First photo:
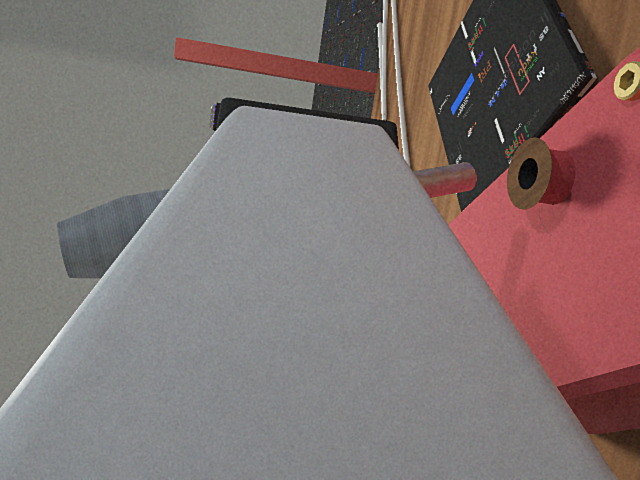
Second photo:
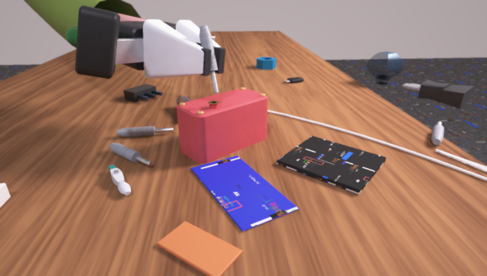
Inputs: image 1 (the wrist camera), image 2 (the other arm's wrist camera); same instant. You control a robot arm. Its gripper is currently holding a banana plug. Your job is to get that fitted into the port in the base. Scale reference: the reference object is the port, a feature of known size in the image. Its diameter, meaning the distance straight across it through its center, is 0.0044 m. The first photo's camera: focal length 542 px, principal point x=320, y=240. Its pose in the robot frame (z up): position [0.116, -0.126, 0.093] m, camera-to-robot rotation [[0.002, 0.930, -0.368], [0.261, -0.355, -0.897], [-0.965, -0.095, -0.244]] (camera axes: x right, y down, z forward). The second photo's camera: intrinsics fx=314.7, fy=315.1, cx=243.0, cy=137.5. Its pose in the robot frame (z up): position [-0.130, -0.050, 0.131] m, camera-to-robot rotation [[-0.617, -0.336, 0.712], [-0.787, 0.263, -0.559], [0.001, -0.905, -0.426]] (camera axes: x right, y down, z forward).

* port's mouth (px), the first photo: x=528, y=173
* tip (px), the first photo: x=470, y=175
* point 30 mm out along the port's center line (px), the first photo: x=319, y=144
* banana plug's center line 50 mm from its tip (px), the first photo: x=92, y=245
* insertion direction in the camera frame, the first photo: [0.97, 0.09, 0.24]
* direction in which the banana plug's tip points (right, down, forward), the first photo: [0.92, -0.19, 0.33]
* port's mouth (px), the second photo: x=213, y=102
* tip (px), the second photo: x=216, y=93
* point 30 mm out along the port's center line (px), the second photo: x=212, y=65
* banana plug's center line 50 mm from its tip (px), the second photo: x=204, y=30
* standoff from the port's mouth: 7.2 mm
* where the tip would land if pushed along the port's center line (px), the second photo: x=216, y=101
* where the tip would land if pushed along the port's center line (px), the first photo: x=515, y=182
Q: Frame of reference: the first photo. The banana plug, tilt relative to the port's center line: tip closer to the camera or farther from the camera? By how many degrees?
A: farther, 9°
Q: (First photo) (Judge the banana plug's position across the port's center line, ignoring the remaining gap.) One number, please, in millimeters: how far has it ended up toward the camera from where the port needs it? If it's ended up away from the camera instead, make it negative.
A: -2.5 mm
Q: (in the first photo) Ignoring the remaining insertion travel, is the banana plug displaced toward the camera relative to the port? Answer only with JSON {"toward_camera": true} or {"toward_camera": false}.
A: {"toward_camera": false}
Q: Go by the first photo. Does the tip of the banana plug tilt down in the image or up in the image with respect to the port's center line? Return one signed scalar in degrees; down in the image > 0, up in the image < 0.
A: -15
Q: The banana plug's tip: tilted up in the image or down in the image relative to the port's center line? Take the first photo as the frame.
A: up
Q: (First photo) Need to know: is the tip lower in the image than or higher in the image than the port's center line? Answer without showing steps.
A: lower
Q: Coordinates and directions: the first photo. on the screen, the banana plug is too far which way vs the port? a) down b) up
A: a
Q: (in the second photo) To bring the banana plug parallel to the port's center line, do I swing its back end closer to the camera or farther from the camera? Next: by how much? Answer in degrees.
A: closer, 15°
